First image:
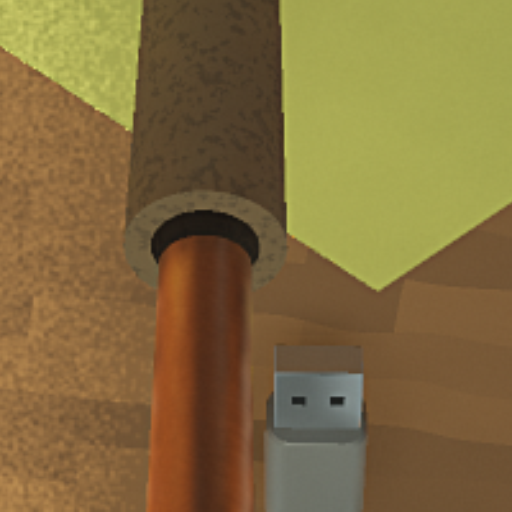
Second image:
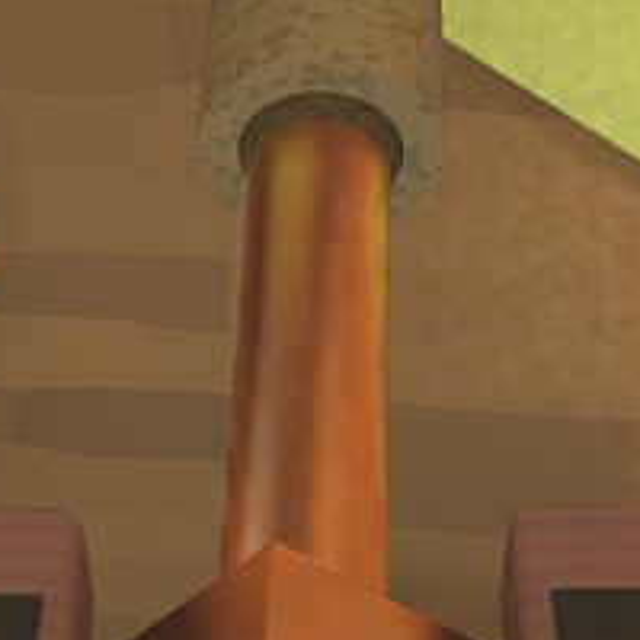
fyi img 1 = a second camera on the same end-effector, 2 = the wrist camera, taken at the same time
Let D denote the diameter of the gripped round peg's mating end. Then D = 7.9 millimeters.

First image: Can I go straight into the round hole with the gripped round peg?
Yes. It's lined up and straight, so guide it straight in.
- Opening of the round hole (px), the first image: [205, 247]
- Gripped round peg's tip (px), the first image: [205, 266]
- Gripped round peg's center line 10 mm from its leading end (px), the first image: [203, 376]
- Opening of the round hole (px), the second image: [320, 153]
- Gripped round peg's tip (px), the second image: [319, 172]
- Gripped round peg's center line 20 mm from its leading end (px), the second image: [307, 460]
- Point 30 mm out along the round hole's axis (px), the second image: [305, 609]
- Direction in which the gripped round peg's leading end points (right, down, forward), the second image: [0.04, -0.75, 0.66]
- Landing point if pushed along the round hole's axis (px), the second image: [320, 150]
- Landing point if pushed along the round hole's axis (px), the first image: [205, 249]
